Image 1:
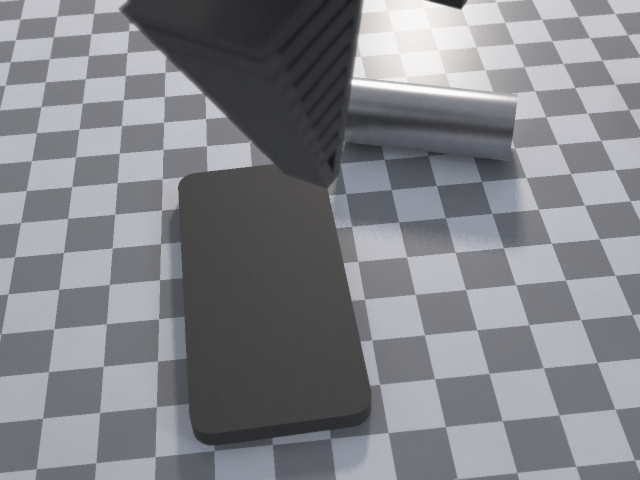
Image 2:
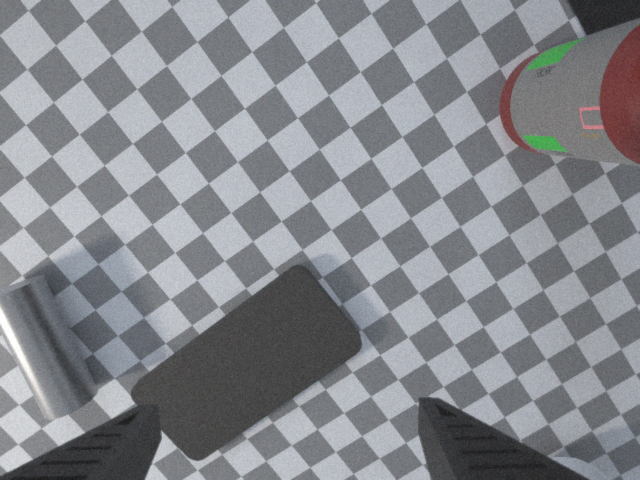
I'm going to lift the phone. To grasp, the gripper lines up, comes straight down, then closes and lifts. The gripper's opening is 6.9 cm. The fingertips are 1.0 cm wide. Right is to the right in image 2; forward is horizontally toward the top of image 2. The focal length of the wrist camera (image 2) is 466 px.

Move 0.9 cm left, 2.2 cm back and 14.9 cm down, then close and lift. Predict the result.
It slips out as the fingers close.
